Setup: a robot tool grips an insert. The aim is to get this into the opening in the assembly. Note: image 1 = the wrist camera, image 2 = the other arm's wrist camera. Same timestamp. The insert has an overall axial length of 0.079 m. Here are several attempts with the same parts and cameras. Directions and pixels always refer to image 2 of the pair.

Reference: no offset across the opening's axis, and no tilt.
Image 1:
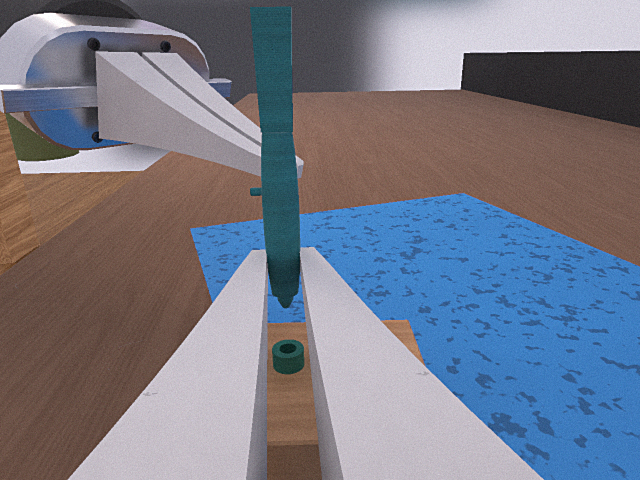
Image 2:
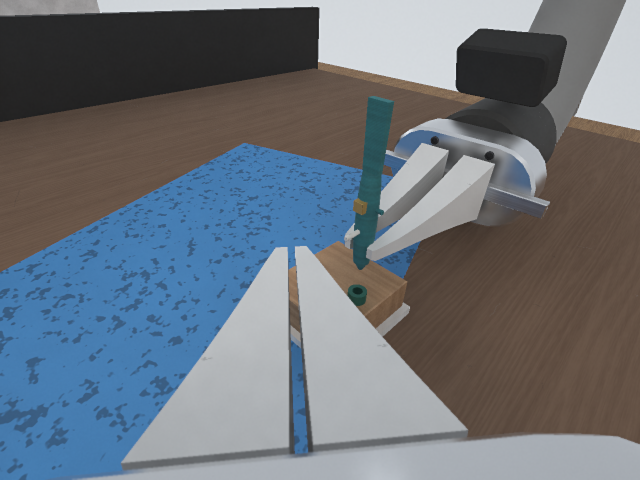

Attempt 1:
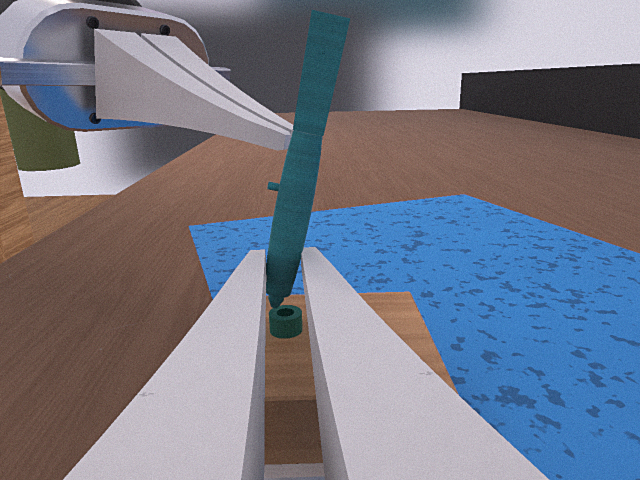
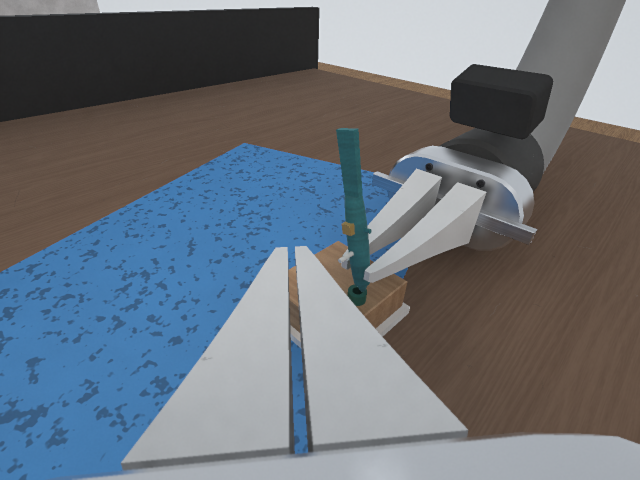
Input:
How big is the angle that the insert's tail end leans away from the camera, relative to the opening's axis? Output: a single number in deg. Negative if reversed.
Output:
7.1
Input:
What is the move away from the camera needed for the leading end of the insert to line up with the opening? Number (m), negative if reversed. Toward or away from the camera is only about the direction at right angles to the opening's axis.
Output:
0.0016
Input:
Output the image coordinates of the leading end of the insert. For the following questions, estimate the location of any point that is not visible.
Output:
(362, 290)
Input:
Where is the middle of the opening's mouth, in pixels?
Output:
(357, 290)
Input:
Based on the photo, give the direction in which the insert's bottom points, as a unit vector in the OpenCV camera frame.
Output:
[0.13, 0.88, 0.45]

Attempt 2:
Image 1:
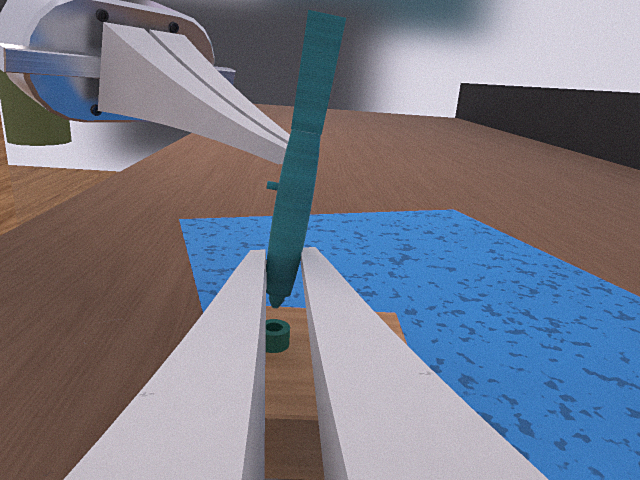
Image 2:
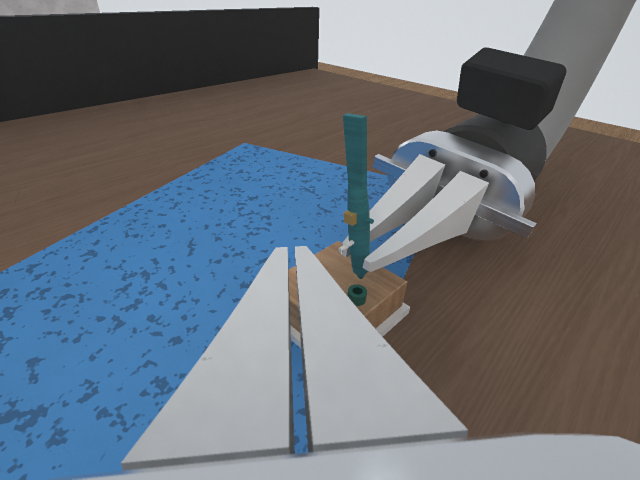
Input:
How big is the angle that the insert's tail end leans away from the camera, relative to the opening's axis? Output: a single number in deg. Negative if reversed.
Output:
1.6
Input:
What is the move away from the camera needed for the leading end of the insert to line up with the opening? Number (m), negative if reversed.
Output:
-0.0015
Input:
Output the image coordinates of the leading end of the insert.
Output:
(360, 277)
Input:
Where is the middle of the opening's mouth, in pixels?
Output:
(357, 290)
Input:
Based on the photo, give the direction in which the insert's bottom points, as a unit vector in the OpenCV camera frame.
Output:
[0.09, 0.84, 0.54]

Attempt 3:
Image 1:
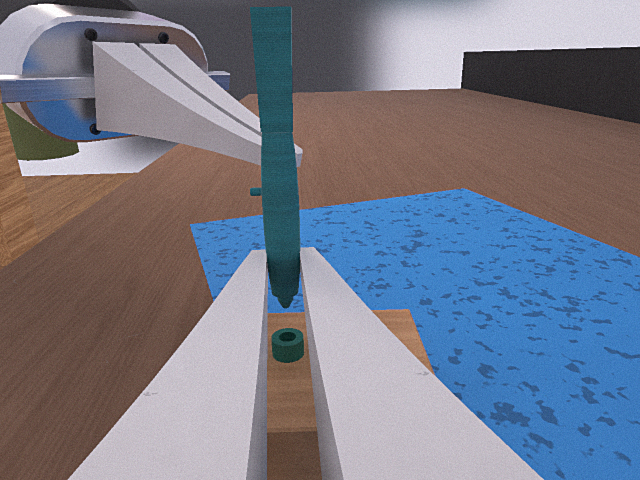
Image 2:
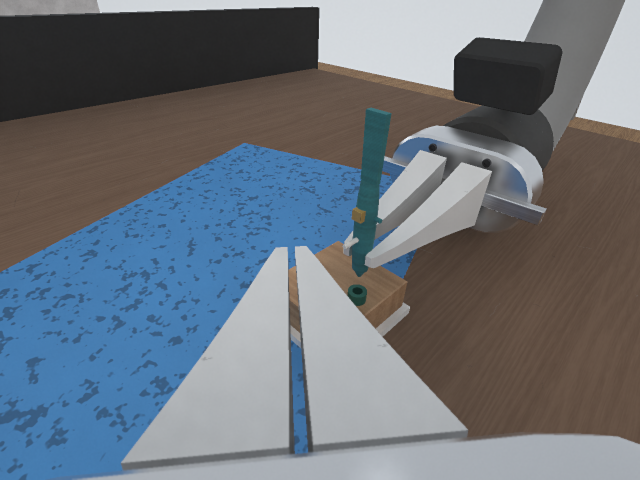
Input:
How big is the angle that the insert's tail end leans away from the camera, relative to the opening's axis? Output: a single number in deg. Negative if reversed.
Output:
0.3
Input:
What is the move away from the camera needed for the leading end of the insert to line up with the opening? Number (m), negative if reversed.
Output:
0.0001
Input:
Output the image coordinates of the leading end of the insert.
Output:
(359, 275)
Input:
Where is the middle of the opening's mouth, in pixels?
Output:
(357, 290)
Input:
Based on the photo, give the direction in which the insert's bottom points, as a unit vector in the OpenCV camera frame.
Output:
[-0.03, 0.82, 0.58]

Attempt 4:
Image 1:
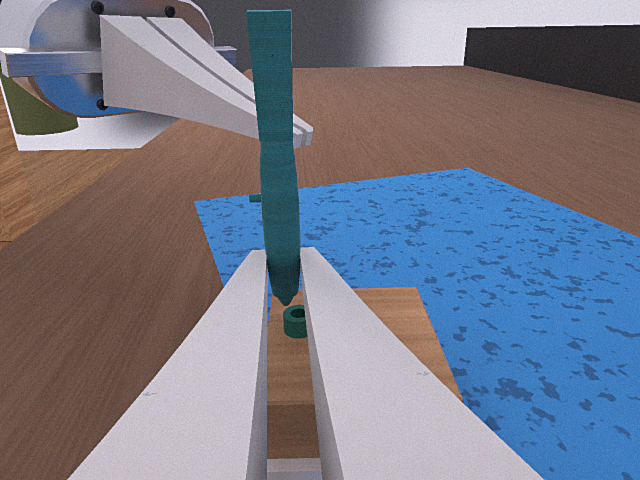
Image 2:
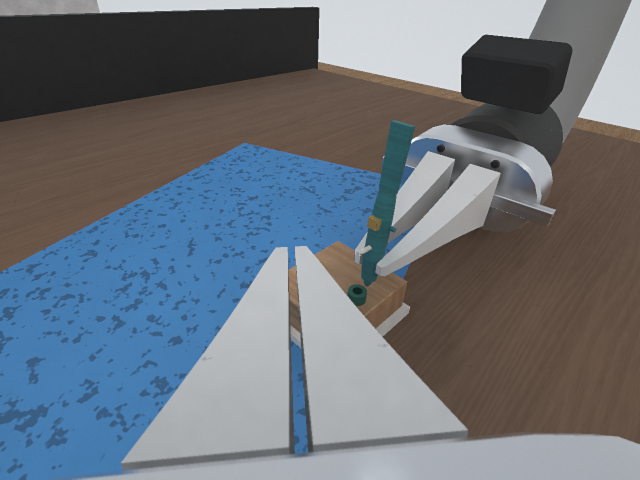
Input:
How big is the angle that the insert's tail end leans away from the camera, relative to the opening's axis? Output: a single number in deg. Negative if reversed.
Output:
5.7
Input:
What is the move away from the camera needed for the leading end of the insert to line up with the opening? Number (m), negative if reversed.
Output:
0.0002
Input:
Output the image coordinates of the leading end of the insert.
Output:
(366, 285)
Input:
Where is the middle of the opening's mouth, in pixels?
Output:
(357, 290)
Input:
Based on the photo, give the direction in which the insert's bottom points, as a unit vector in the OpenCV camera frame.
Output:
[-0.11, 0.85, 0.51]

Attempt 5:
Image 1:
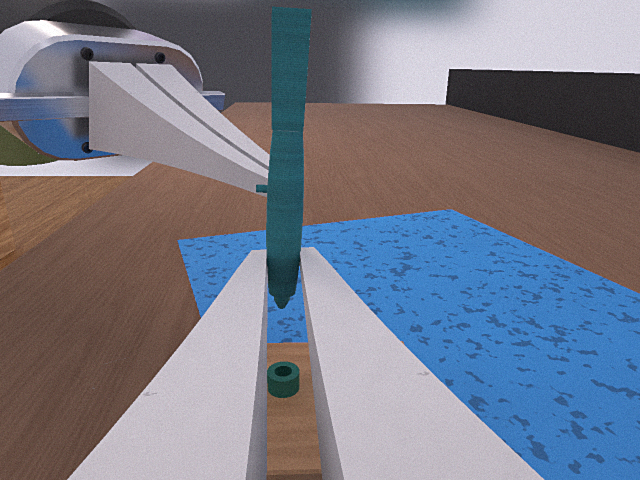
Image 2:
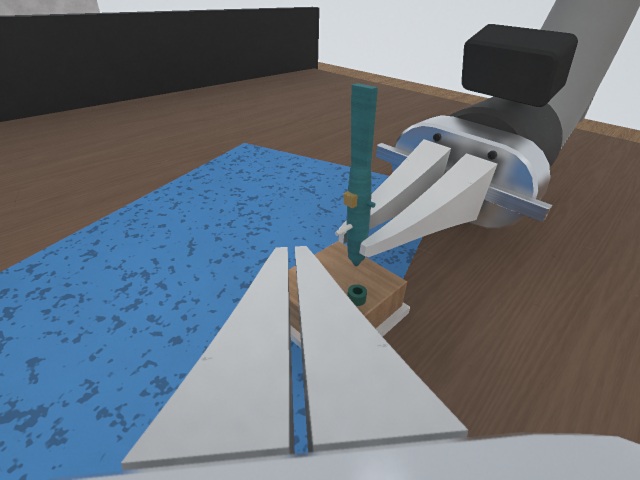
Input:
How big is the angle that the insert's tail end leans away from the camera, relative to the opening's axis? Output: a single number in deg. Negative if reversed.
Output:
0.3
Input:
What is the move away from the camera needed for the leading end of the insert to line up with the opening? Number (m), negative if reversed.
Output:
0.0035
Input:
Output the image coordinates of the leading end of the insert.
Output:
(356, 265)
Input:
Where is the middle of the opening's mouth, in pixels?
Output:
(357, 290)
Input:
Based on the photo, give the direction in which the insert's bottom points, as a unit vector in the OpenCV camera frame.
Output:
[0.02, 0.82, 0.57]
